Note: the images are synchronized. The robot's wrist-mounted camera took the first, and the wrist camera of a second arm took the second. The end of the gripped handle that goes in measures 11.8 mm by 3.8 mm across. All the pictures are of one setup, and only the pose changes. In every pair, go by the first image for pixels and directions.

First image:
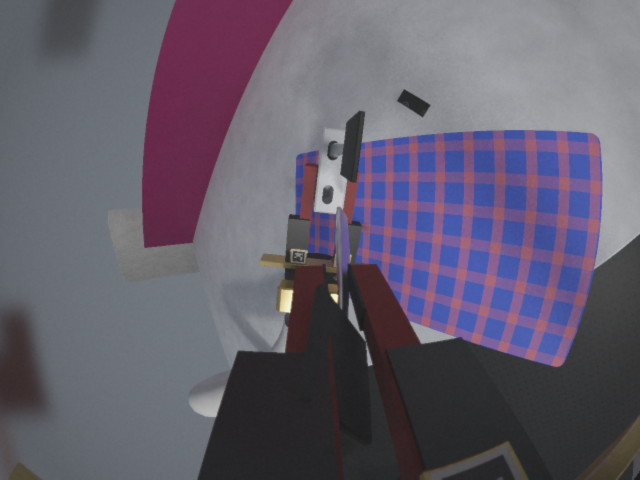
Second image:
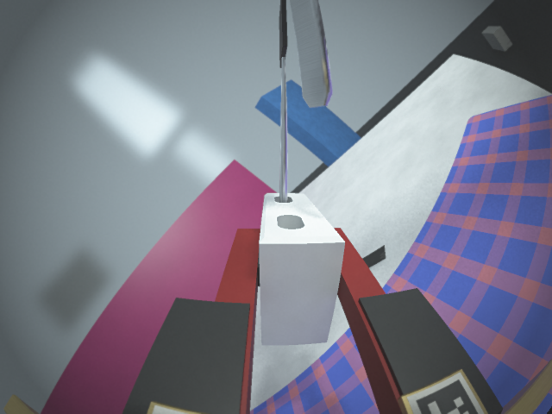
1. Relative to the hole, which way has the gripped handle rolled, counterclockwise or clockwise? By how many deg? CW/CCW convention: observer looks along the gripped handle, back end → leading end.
Counterclockwise, 39°
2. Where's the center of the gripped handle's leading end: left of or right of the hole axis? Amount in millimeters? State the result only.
Right, 7.8 mm
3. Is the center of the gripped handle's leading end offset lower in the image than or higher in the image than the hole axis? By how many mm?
Lower, 6.1 mm
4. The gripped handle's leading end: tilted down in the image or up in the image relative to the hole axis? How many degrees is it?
Up, 5°
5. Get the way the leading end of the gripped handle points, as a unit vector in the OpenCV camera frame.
[0.10, -0.39, 0.92]

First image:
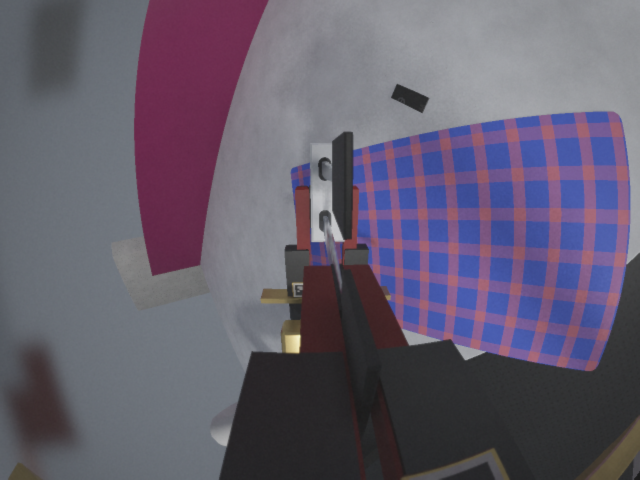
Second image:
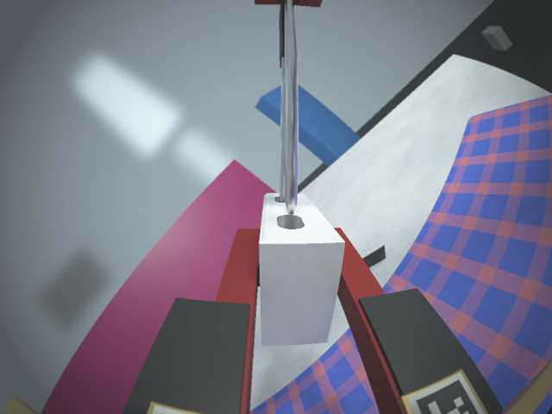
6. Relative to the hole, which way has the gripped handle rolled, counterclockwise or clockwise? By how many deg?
0°
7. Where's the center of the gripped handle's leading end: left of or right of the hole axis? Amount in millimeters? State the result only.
0.0 mm
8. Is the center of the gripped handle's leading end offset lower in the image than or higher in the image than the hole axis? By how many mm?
0.0 mm
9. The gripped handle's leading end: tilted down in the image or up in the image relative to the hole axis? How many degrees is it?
0°
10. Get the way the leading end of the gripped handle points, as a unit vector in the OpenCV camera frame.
[-0.01, -0.30, 0.96]
